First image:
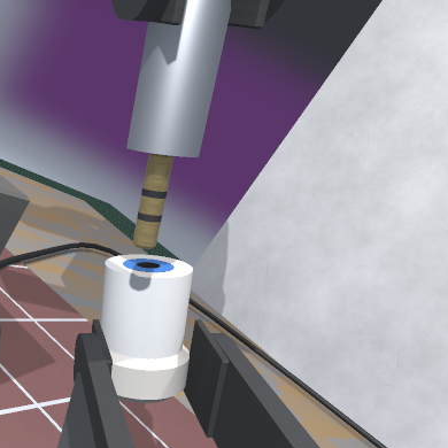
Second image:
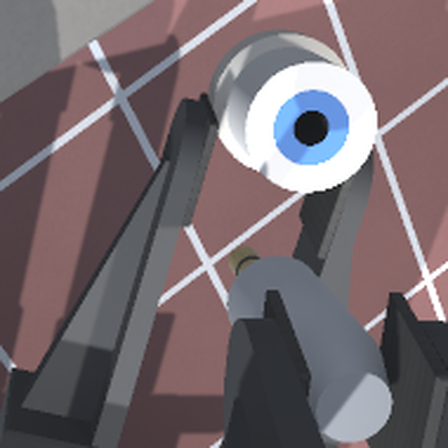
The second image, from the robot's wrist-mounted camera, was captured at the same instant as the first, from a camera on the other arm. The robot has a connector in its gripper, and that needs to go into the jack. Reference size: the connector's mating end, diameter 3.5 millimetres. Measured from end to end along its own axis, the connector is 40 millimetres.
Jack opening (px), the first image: (148, 265)
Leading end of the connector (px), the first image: (143, 247)
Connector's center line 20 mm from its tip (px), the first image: (170, 107)
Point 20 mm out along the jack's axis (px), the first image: (160, 151)
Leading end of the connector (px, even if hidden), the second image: (242, 258)
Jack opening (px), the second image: (311, 128)
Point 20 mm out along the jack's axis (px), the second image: (353, 163)
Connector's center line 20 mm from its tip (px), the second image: (289, 322)
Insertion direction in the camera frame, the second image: [0.00, -0.31, 0.95]
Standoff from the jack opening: 7 mm
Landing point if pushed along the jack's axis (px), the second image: (232, 241)
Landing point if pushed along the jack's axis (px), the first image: (138, 292)

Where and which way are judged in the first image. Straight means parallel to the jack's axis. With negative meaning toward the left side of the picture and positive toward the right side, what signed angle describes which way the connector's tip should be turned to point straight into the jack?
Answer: +5°

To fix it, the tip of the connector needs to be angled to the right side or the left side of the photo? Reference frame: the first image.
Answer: It needs to be angled to the right side.

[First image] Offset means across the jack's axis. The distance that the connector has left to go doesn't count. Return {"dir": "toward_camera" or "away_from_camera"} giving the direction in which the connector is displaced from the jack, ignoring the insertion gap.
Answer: {"dir": "toward_camera"}

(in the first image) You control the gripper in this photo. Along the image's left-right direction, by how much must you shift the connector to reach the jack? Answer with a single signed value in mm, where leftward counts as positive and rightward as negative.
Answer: -1 mm
